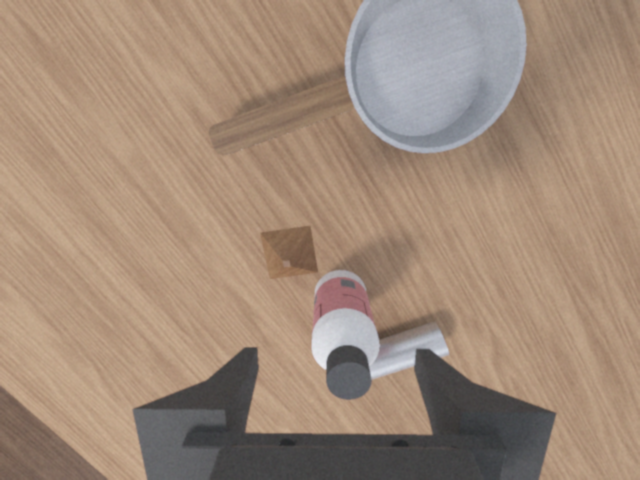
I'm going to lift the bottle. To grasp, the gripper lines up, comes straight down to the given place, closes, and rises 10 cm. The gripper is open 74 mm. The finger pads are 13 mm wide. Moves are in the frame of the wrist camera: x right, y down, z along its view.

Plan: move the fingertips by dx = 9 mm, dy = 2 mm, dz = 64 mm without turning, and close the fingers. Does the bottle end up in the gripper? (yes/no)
no

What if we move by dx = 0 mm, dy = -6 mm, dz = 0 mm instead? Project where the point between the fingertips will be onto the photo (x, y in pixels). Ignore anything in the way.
(336, 344)

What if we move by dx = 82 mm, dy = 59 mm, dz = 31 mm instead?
(478, 444)

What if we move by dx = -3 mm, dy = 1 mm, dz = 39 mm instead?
(328, 337)

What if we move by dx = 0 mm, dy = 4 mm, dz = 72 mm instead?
(331, 327)
